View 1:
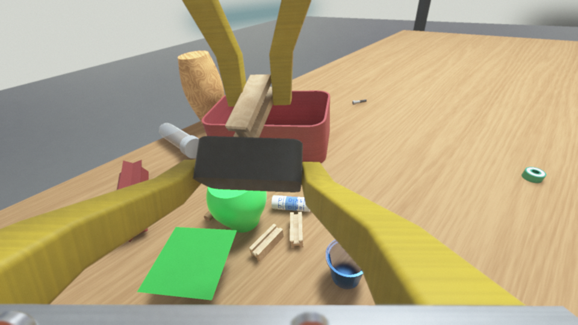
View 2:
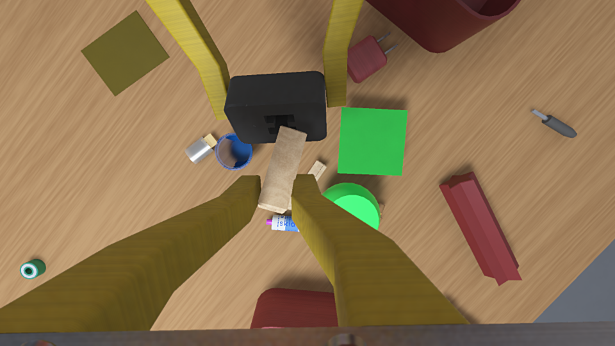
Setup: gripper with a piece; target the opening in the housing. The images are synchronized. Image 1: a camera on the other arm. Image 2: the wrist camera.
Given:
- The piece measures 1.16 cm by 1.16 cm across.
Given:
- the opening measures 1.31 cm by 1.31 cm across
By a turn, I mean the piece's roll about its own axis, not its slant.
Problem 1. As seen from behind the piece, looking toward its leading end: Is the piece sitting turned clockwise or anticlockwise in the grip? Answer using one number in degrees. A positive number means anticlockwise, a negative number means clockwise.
-12
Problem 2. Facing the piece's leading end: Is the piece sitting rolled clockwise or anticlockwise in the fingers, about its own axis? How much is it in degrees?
Anticlockwise, 12°
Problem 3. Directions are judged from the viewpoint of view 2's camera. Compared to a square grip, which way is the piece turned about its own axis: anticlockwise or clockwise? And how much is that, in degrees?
Clockwise, 12°
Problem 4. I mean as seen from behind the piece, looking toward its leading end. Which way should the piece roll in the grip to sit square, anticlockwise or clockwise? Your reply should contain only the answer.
Anticlockwise
